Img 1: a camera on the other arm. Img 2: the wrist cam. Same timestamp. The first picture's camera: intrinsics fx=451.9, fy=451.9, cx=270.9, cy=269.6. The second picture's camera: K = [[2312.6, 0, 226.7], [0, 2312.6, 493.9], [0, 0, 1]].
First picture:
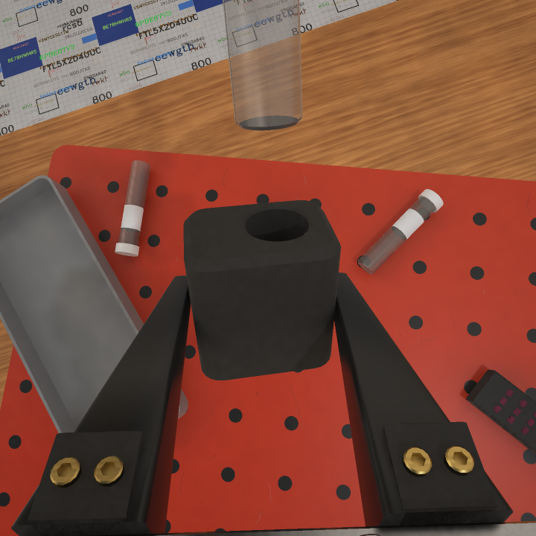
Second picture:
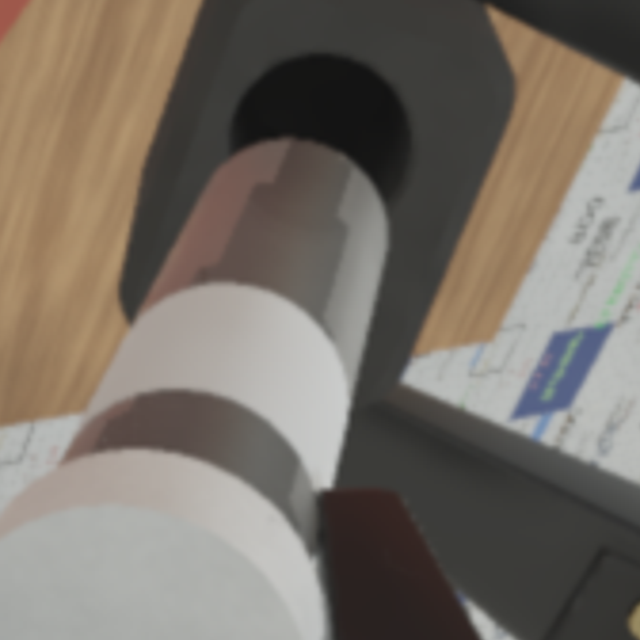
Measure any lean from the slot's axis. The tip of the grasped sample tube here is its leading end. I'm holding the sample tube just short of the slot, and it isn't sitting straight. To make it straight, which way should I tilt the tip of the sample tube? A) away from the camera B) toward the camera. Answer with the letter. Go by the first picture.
A
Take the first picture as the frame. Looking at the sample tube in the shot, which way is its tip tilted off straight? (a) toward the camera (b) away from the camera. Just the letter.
a
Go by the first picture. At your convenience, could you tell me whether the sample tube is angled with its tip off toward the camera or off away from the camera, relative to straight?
Toward
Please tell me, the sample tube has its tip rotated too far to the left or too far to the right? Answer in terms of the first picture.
Too far to the right.
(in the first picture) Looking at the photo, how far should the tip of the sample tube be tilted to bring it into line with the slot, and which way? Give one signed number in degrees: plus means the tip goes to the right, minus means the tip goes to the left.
-3°
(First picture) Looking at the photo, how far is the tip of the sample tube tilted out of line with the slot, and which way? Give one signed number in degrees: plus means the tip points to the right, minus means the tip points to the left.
3°
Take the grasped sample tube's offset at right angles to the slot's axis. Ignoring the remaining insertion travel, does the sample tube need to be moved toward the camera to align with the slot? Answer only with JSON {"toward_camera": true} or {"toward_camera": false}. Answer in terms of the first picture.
{"toward_camera": true}
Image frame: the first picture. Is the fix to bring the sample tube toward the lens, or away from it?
Toward the lens, 2.2 mm.
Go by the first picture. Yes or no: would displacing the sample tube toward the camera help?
Yes
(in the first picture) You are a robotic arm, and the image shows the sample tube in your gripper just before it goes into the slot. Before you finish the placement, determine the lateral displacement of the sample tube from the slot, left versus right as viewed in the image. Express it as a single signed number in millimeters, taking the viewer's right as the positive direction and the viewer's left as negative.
-1.7 mm
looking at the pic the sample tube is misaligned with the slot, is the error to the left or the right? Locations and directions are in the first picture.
to the left
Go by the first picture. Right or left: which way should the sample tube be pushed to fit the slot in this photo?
It should be pushed to the right.
